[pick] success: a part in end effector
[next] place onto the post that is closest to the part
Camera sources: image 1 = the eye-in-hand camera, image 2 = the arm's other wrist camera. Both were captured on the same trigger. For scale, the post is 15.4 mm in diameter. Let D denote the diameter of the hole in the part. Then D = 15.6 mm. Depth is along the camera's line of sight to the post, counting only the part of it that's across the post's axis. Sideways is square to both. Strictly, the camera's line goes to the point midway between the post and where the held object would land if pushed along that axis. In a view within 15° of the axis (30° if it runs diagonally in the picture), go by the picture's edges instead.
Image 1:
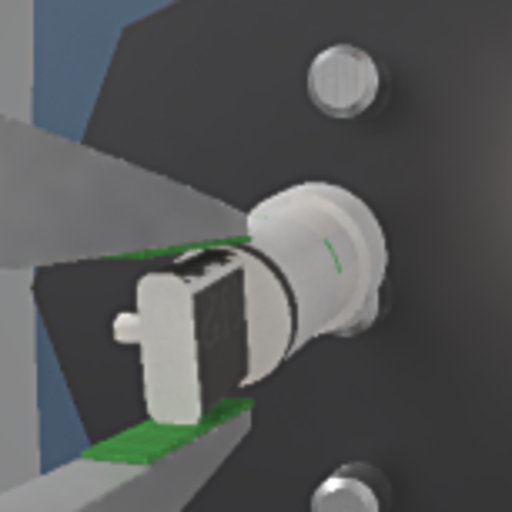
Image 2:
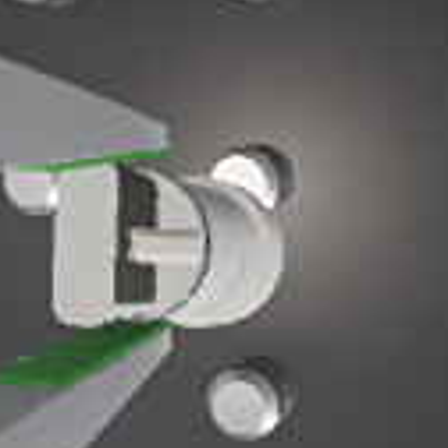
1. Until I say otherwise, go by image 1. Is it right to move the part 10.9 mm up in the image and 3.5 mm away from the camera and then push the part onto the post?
Not yet. That move goes the wrong way. Swing the part's rear end 7° up in the image and 5° toward the camera, pivoting on its leading end. Move the part 10.9 mm down in the image and 3.5 mm away from the camera. Then guide it straight on.
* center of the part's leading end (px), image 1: [319, 252]
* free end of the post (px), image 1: [341, 301]
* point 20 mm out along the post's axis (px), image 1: [314, 312]
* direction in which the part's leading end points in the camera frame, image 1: [0.31, -0.15, 0.94]
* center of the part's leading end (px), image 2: [212, 252]
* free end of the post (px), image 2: [237, 185]
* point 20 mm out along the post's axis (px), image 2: [207, 193]
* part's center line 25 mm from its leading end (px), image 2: [174, 249]
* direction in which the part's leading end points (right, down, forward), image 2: [0.22, 0.15, 0.96]
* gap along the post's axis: 16.9 mm
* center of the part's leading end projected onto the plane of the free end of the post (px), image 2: [237, 241]
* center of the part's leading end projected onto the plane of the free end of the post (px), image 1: [341, 247]
